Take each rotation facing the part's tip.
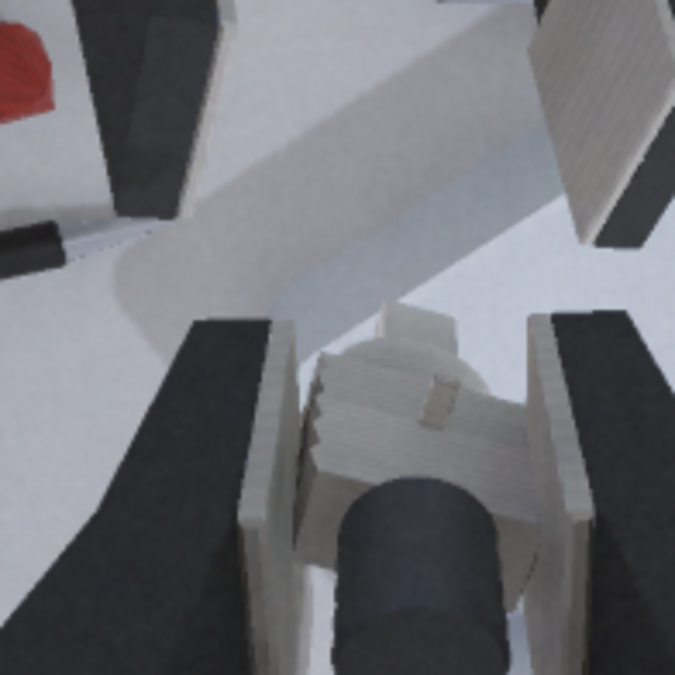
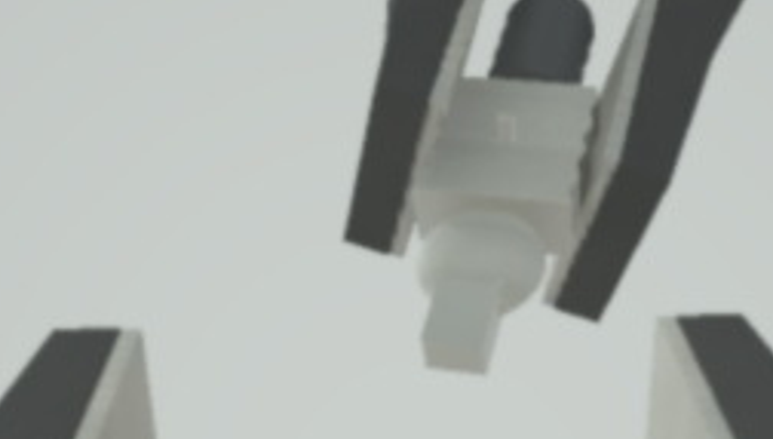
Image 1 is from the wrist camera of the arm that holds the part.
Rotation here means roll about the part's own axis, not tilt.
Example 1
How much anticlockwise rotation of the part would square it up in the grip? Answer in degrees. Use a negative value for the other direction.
-18
